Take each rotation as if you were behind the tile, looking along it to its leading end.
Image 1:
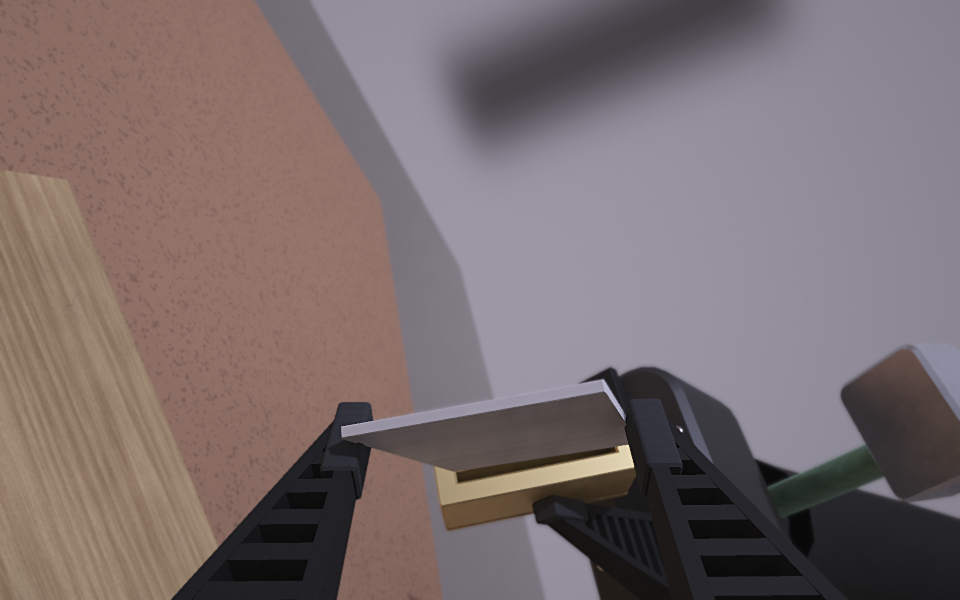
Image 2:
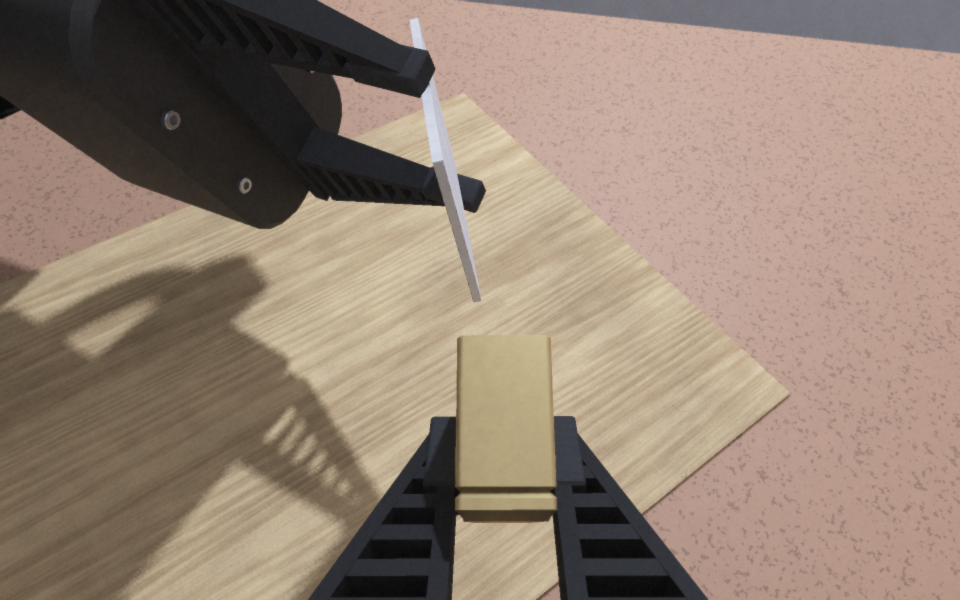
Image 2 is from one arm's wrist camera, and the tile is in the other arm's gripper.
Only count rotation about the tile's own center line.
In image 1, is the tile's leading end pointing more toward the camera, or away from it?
away
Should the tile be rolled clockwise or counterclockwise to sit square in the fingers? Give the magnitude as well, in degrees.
6° clockwise
